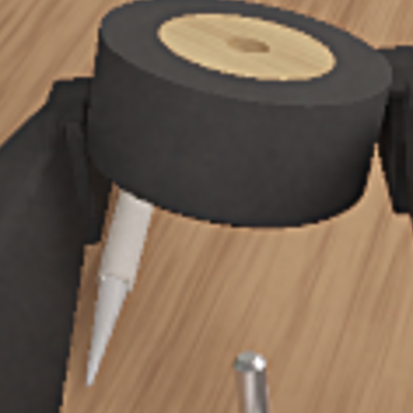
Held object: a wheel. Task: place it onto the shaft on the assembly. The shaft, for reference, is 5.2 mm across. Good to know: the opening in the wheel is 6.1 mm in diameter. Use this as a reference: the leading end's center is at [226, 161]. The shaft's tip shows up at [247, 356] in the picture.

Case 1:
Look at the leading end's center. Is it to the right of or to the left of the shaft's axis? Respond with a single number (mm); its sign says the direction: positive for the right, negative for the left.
0.4

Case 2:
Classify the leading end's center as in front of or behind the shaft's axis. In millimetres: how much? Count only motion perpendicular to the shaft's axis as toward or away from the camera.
Behind, 0.7 mm

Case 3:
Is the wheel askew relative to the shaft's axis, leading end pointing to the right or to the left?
Left
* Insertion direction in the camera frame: [0.08, 0.91, 0.40]
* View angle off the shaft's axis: 55.7°
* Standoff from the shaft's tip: 33.0 mm
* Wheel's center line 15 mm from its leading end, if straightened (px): [214, 61]
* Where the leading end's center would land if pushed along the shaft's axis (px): [249, 353]
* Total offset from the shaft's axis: 0.7 mm
